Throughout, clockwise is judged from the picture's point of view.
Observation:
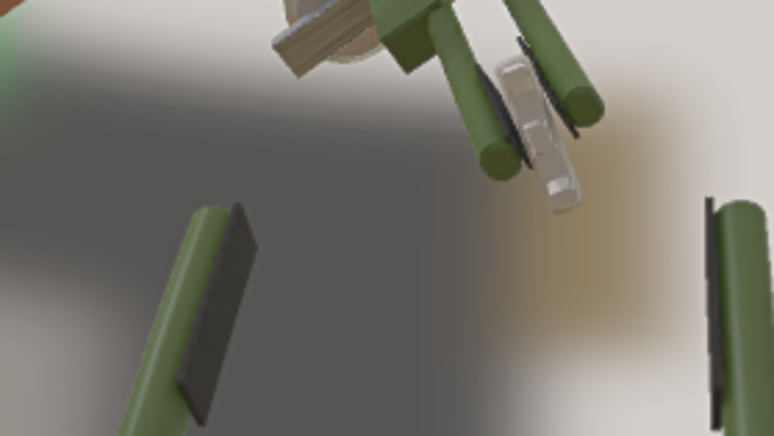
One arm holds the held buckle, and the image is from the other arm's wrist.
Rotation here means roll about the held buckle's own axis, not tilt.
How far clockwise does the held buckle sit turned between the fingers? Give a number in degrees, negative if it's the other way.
11.6
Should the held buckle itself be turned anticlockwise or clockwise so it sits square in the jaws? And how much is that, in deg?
Anticlockwise, 11.6 deg
